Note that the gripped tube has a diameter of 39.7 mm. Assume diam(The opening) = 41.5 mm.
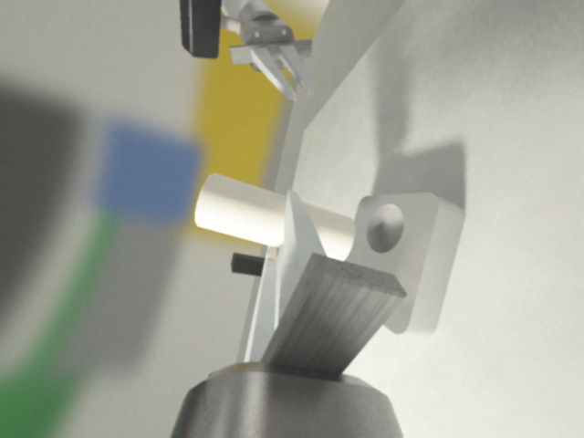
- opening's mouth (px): [383, 228]
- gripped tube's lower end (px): [342, 239]
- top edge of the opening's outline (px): [389, 204]
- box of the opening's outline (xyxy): [366, 204, 403, 253]
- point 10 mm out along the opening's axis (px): [373, 225]
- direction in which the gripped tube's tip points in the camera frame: [0.94, 0.28, 0.20]
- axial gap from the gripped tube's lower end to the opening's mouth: 2.97 cm
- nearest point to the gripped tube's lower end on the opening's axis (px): [353, 220]

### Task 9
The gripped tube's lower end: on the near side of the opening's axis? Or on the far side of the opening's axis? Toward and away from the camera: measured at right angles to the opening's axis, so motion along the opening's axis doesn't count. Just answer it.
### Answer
far side

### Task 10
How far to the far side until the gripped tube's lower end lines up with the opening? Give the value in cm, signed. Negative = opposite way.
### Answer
-0.94

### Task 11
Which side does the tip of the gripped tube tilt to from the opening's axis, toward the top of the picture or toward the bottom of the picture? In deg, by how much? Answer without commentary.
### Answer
down, 3 deg

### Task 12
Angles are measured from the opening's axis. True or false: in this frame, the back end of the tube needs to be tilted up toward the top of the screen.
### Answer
False

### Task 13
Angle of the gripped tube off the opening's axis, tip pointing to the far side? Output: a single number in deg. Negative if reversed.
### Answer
-7

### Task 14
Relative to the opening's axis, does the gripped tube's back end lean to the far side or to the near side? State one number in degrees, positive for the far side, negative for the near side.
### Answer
+7
